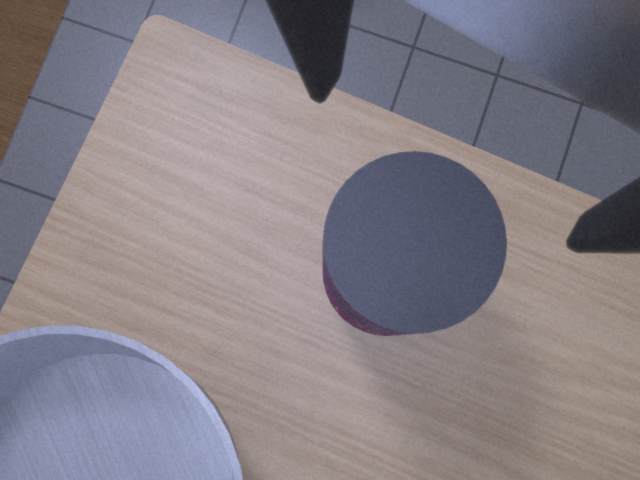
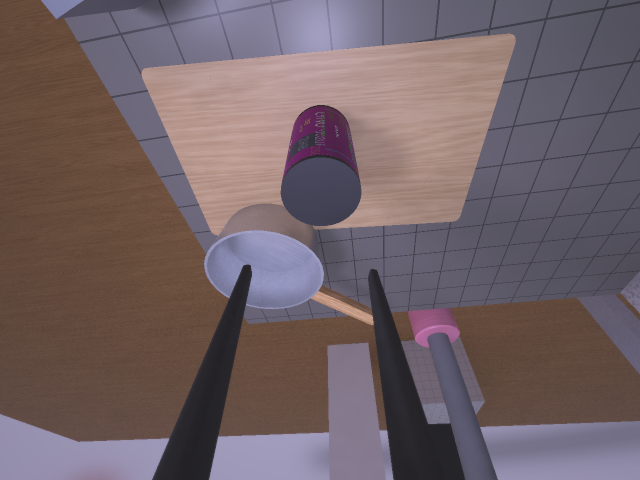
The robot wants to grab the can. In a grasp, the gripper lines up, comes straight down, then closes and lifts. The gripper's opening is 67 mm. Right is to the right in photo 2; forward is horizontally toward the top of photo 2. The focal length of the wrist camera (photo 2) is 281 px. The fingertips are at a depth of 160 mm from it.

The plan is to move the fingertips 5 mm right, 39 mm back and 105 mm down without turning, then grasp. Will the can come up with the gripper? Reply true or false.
false

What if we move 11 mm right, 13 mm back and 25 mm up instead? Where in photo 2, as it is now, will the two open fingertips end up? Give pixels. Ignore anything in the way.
(267, 321) and (392, 325)

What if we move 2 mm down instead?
(252, 266) and (368, 270)

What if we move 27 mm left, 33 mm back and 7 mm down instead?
(220, 295) and (321, 298)

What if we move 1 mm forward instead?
(251, 268) and (369, 272)
